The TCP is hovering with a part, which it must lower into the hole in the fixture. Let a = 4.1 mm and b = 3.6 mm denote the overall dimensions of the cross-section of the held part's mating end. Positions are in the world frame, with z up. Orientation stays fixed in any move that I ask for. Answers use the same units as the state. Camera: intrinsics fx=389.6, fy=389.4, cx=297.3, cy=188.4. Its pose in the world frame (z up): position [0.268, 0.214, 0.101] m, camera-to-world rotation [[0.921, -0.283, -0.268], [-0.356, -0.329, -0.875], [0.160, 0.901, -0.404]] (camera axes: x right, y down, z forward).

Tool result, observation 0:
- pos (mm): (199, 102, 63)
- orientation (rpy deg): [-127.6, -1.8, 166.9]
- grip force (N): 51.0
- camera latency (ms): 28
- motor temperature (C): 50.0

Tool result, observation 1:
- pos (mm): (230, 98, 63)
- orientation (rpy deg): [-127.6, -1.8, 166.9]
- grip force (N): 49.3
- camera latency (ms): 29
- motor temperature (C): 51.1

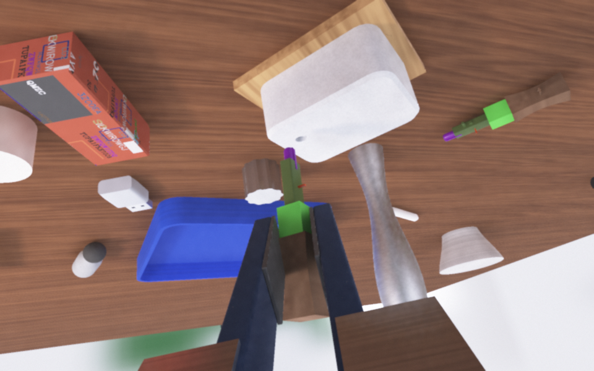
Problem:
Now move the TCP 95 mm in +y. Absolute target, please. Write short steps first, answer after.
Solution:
Now at (230, 98, 63)
Move by (0, 95, 0)
x: 230 + 0 = 230
y: 98 + 95 = 193
z: 63 + 0 = 63
Final answer: (230, 193, 63)

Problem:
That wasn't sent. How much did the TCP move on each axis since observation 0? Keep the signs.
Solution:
(31, -4, 0)

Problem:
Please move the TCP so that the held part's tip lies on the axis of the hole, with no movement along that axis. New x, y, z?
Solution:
(233, 90, 63)

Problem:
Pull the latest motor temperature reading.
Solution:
51.1 C
